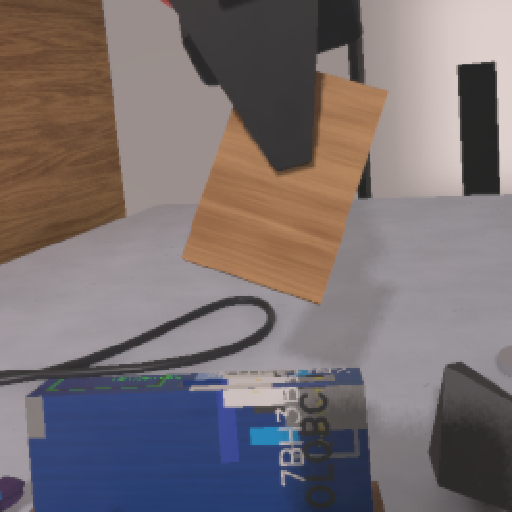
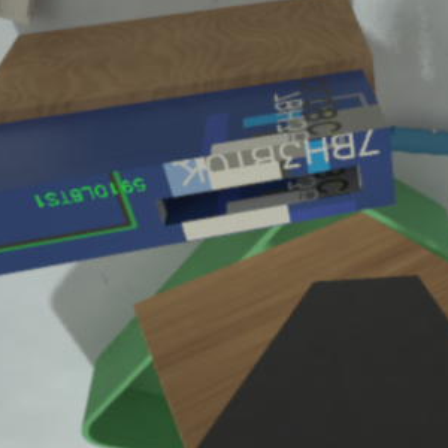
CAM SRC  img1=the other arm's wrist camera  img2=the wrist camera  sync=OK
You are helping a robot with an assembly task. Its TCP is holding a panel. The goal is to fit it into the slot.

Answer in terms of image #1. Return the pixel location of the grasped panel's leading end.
(249, 281)

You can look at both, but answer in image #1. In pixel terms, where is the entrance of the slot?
(255, 380)

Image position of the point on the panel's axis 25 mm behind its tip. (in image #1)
(277, 198)

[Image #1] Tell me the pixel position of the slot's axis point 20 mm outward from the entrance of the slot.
(250, 308)

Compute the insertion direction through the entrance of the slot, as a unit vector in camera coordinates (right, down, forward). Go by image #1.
[0.08, 1.00, 0.01]

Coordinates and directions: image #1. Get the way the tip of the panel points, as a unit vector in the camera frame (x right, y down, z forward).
[-0.33, 0.94, -0.13]

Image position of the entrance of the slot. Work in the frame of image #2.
(261, 195)

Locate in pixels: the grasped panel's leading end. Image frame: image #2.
(261, 265)

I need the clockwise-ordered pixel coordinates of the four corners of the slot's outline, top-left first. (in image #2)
(154, 199), (359, 164), (362, 191), (163, 226)

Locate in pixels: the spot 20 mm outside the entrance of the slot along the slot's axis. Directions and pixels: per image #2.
(263, 255)

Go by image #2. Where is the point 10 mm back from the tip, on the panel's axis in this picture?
(283, 289)

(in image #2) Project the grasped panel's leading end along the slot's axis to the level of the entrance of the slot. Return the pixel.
(259, 181)

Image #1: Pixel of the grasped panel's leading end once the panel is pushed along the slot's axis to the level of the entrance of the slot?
(256, 377)

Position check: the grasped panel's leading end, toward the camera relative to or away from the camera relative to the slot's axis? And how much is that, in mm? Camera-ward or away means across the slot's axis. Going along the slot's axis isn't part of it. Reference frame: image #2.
toward, 3.6 mm

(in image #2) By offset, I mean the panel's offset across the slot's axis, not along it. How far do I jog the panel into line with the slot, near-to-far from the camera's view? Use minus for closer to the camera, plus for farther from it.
+3.6 mm

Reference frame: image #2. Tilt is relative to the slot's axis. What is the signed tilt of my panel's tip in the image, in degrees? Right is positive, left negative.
-19°

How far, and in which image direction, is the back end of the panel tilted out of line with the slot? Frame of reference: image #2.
19° to the right

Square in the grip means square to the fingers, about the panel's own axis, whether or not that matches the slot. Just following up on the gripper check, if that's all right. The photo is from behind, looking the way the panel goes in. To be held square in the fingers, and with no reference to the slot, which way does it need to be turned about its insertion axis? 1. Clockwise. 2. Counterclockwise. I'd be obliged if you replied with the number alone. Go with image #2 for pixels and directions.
2

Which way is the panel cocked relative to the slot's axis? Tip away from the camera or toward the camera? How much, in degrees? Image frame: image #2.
away, 16°

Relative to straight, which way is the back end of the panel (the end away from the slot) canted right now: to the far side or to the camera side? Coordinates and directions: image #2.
Camera side
